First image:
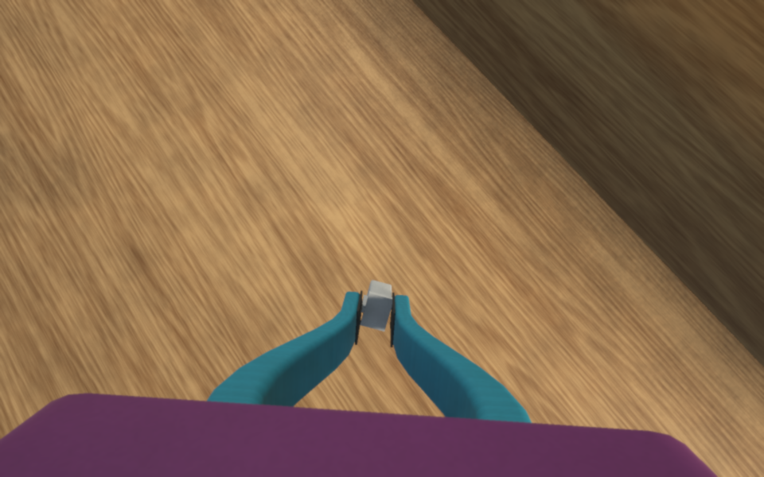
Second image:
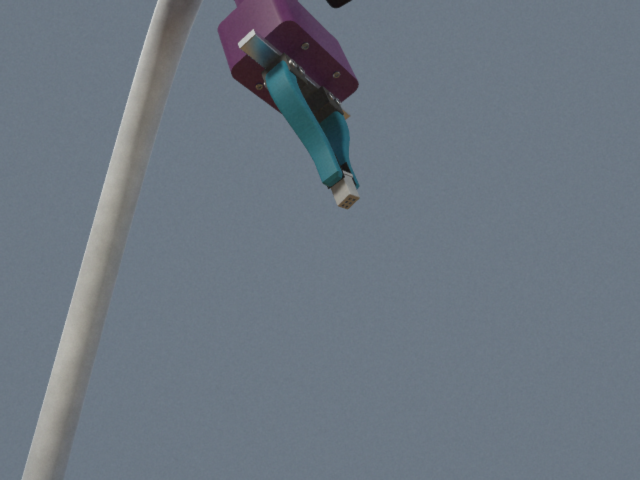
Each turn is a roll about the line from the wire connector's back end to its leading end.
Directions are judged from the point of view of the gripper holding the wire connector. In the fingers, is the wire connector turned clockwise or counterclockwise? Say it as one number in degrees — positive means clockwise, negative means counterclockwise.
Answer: 11.6
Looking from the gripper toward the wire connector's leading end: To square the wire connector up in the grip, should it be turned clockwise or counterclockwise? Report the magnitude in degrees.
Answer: Counterclockwise, 11.6°
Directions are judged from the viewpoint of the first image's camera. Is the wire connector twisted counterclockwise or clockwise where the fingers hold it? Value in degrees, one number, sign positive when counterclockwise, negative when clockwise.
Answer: -11.6
